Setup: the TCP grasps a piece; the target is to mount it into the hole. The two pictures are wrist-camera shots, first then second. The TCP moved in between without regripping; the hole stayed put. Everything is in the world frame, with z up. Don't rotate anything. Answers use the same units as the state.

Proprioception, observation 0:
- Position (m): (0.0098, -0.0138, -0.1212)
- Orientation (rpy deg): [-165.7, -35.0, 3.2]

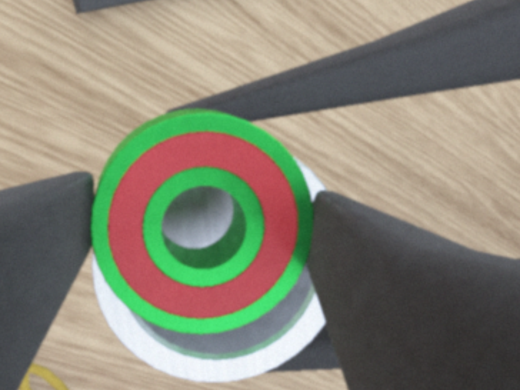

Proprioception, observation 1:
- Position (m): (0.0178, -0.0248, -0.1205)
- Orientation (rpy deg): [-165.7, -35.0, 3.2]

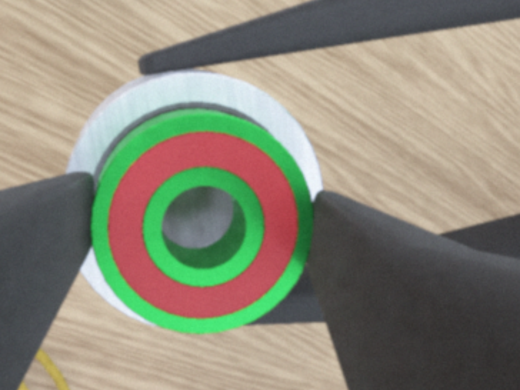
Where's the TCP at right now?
(0.0178, -0.0248, -0.1205)

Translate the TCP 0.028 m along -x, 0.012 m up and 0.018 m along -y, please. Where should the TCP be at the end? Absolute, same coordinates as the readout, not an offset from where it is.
(-0.0102, -0.0428, -0.1085)
